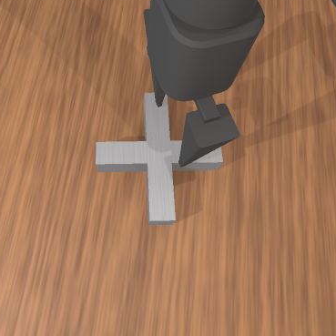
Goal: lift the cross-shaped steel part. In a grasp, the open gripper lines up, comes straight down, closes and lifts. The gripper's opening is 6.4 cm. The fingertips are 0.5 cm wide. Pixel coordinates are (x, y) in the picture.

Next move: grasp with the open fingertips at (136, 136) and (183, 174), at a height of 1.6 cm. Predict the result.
It's held firmly, and lifts cleanly.
